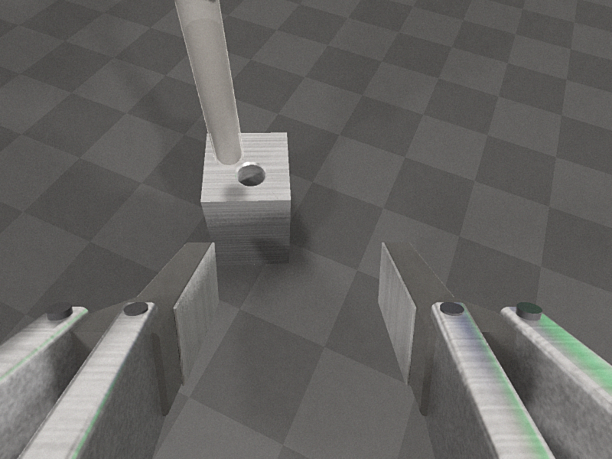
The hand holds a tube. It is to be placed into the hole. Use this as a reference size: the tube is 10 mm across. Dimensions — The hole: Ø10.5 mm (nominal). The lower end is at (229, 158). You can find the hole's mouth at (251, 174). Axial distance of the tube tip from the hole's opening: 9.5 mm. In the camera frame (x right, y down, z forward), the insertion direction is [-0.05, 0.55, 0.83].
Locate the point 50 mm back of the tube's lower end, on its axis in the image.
(201, 19)
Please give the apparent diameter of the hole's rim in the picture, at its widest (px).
29 px
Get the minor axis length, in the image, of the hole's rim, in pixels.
22 px
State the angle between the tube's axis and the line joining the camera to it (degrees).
42°
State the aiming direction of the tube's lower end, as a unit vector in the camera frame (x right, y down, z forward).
[-0.02, 0.52, 0.86]
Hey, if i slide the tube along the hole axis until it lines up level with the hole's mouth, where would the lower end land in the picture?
(232, 176)
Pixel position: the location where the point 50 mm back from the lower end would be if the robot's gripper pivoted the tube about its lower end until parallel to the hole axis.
(208, 14)
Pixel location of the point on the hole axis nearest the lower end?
(249, 155)
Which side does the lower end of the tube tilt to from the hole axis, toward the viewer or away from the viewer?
Away
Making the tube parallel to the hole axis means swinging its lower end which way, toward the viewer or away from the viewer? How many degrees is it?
Toward, 2°
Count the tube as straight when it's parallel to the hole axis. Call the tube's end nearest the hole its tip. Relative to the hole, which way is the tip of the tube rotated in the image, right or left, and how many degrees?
Right, 2 degrees
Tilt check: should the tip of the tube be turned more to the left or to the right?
left
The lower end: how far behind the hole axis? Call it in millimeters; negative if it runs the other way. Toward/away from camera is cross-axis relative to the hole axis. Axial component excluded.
-0.2
